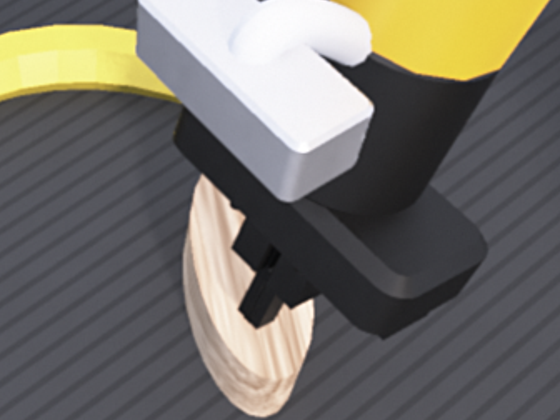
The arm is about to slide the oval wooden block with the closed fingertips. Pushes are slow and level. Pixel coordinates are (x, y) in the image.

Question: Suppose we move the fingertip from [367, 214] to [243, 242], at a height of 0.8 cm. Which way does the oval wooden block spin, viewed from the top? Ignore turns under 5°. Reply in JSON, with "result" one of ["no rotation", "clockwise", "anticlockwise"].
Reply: {"result": "anticlockwise"}
